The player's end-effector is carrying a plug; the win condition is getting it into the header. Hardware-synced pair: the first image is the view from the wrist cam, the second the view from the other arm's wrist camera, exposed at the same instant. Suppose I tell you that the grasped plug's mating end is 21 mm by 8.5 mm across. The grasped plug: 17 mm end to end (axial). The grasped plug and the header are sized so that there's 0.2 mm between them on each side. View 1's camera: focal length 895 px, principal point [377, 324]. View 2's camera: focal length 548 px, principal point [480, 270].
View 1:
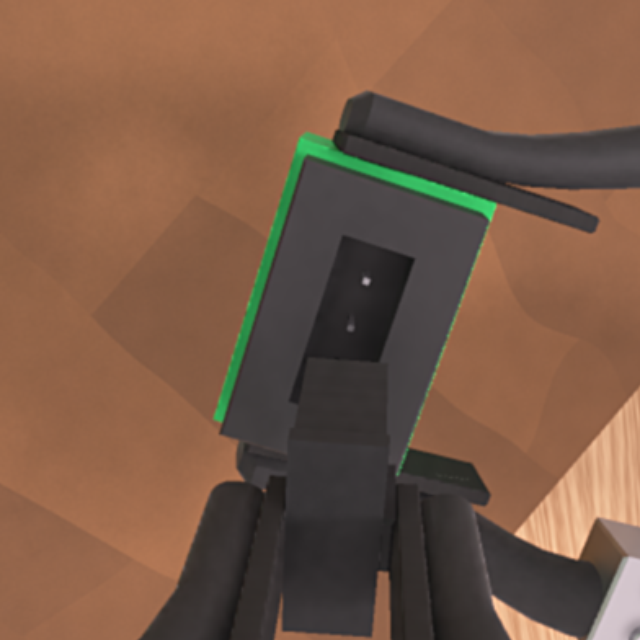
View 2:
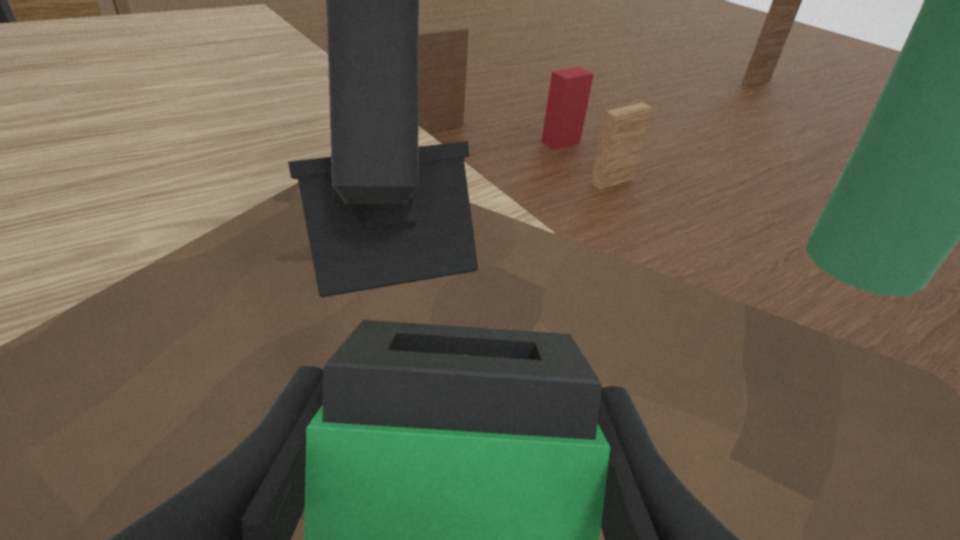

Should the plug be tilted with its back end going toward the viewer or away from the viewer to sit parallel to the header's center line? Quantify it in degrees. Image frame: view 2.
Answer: 0.4 degrees away
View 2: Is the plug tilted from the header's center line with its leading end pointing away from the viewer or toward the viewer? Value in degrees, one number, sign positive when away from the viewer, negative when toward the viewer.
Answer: 0.4
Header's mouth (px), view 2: [465, 345]
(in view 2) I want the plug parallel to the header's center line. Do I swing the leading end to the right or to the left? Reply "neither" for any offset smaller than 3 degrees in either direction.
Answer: Left
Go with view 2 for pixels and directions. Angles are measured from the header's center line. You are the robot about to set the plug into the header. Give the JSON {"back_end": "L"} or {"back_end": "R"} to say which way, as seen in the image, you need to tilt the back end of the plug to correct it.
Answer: {"back_end": "R"}
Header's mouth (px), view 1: [350, 331]
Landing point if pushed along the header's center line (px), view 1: [343, 412]
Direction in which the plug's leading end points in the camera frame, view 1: [0.02, -0.43, 0.90]
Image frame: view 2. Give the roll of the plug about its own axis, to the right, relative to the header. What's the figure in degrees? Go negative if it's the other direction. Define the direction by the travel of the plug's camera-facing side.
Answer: 14.3
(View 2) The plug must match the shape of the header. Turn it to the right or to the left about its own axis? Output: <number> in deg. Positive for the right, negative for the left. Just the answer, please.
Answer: -14.3
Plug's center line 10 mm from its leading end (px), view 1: [337, 497]
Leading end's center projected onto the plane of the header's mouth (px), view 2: [394, 346]
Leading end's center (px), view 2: [398, 279]
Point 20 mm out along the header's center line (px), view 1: [349, 385]
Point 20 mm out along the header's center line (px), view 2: [475, 208]
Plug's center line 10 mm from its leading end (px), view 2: [387, 207]
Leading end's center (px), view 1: [342, 442]
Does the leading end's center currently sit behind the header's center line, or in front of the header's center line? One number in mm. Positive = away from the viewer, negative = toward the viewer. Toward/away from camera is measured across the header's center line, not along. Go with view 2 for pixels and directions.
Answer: -1.7
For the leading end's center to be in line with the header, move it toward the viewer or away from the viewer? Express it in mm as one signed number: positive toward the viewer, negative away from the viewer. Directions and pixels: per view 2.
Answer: -1.7
